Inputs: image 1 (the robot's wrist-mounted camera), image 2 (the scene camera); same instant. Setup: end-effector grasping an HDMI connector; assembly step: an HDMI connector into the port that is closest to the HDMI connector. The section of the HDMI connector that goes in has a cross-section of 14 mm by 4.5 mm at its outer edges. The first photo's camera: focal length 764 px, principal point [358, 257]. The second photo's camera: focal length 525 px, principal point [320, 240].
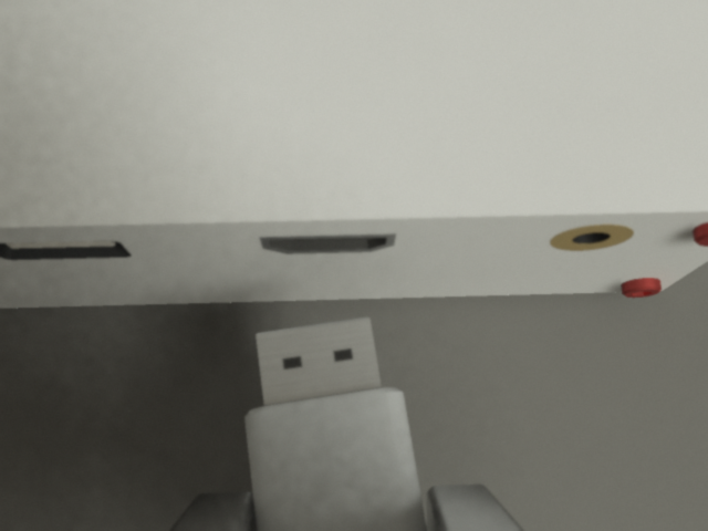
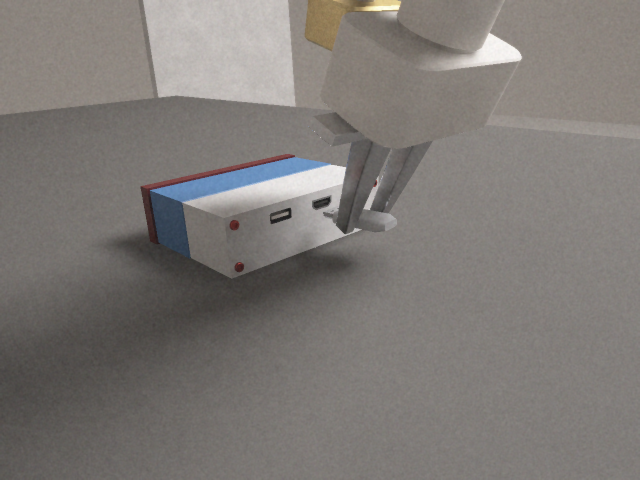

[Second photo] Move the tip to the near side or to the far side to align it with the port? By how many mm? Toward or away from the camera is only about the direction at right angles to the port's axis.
0.4 mm to the far side
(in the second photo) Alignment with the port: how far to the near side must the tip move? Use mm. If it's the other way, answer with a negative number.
-0.4
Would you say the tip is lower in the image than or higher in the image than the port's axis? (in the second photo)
Lower
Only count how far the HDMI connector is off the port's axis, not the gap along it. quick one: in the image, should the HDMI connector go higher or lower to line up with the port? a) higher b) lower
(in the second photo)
a
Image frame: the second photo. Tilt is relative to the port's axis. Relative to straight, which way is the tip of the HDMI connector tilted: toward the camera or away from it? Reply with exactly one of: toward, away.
toward
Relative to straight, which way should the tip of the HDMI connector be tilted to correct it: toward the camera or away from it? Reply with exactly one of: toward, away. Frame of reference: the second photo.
away
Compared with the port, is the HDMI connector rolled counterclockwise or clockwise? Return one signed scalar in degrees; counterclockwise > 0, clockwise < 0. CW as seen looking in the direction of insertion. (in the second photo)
0
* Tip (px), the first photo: [313, 328]
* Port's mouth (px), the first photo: [328, 244]
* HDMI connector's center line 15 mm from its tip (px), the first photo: [331, 450]
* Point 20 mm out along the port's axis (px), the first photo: [331, 407]
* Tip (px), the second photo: [330, 212]
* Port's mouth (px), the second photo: [321, 203]
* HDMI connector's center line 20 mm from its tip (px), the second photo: [356, 217]
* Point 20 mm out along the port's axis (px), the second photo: [344, 208]
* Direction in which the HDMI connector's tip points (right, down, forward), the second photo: [-0.75, -0.19, 0.63]
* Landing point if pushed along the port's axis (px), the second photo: [319, 209]
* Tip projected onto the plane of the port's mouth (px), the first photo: [312, 253]
